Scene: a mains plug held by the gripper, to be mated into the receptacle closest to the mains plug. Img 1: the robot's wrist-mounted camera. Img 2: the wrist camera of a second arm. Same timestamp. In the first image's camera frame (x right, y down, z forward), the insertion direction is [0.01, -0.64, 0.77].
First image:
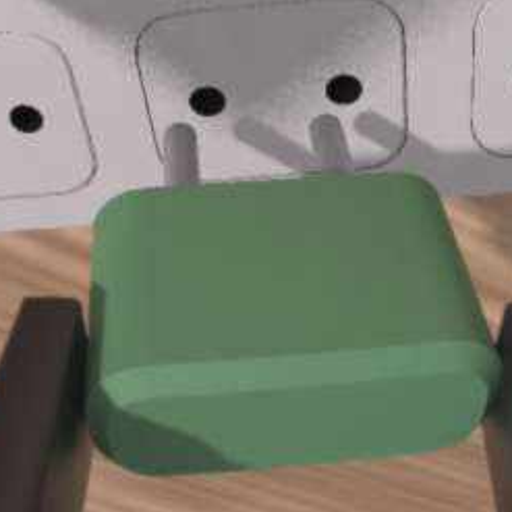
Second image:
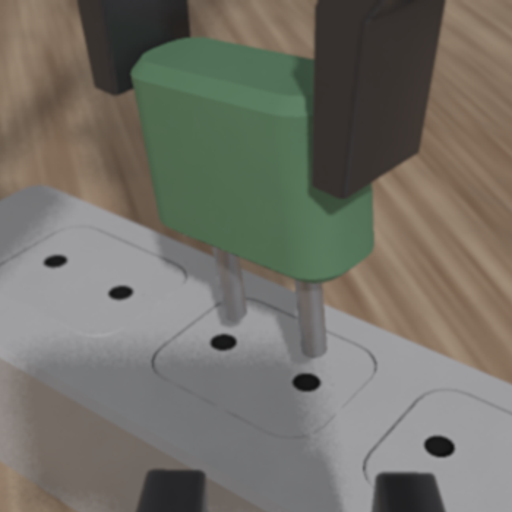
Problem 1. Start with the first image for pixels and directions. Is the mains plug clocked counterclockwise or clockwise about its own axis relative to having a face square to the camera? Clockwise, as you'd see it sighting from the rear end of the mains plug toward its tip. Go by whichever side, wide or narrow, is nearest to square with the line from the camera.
clockwise
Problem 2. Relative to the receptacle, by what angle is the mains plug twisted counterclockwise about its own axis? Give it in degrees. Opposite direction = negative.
-7
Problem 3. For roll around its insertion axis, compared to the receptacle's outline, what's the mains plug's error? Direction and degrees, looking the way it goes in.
Clockwise 7°
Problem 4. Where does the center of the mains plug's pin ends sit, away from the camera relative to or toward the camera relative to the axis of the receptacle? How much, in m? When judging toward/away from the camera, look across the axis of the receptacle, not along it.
toward, 0.001 m
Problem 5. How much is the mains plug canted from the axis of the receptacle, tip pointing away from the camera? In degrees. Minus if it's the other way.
+1
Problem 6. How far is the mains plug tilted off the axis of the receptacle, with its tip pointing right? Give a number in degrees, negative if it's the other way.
-7
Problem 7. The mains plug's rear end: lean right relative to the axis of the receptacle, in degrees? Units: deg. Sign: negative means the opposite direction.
+7
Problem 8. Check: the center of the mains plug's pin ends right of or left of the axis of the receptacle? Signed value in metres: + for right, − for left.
-0.003
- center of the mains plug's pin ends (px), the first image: (252, 129)
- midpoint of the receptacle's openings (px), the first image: (275, 95)
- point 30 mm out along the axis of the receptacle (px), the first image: (274, 248)
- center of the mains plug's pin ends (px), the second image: (273, 333)
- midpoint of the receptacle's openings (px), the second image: (263, 361)
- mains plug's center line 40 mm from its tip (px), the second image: (247, 114)
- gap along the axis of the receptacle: 0.009 m
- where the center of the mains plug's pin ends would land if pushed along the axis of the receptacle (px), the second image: (273, 370)
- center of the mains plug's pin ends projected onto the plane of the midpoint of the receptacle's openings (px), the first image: (253, 91)
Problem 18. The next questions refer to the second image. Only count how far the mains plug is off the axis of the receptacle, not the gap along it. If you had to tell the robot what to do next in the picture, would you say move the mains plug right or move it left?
I'd say move it left.
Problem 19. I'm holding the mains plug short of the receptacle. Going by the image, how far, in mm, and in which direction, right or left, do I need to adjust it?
2 mm, left
